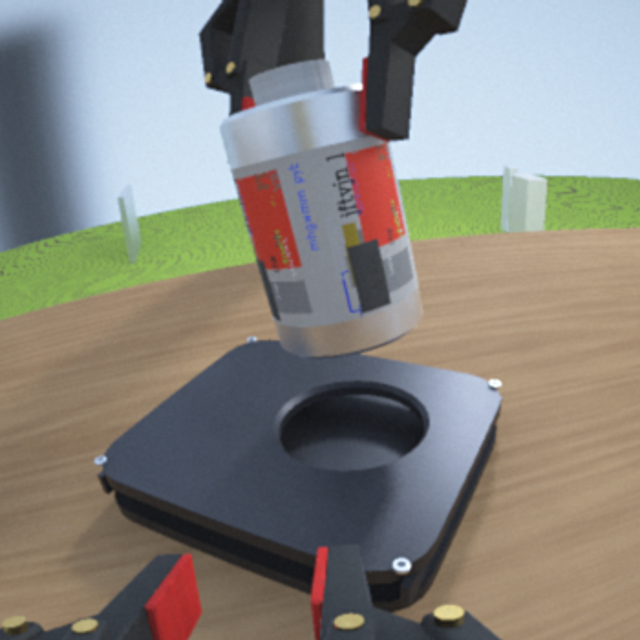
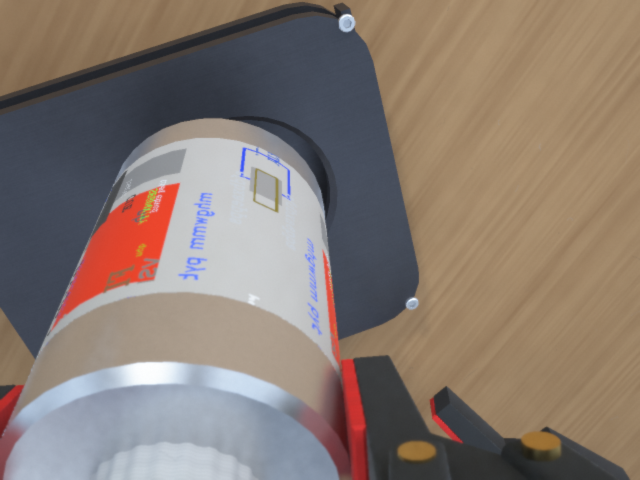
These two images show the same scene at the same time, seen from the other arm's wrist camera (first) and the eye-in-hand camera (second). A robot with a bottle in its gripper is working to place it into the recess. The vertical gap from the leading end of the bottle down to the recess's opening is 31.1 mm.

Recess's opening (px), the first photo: [351, 420]
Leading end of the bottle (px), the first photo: [352, 328]
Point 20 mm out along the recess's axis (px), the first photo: [348, 376]
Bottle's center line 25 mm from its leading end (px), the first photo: [337, 268]
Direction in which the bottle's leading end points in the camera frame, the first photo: [0.21, 0.83, 0.52]
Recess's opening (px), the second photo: [246, 206]
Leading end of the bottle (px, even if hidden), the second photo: [220, 212]
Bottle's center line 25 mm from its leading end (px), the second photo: [212, 265]
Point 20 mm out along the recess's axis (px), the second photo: [254, 236]
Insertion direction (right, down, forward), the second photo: [-0.23, -0.48, 0.85]
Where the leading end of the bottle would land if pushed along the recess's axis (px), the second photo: [210, 166]
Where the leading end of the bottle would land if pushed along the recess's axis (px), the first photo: [356, 395]
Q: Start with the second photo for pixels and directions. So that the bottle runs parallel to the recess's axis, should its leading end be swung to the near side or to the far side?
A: Far side
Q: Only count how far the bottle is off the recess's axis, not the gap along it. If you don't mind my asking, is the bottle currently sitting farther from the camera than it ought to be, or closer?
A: closer
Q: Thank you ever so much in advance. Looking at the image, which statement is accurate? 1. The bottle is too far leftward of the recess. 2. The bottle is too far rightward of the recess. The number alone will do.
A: 1
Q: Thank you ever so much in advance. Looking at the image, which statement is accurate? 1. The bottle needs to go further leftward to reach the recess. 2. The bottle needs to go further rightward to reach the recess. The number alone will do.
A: 2
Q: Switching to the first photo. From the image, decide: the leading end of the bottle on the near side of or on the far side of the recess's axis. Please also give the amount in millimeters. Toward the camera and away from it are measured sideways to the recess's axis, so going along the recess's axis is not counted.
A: Far side, 18.0 mm
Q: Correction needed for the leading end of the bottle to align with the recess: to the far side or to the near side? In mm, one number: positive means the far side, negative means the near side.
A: -18.0
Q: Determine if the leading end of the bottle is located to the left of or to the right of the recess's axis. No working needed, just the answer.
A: Right
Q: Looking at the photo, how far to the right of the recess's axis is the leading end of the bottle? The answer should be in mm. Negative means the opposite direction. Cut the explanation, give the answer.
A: 2.7
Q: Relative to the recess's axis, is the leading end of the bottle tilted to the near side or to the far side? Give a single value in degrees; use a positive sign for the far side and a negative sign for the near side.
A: -4.4
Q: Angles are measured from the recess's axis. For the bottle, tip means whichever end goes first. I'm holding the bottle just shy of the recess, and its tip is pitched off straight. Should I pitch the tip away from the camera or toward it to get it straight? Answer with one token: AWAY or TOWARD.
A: AWAY
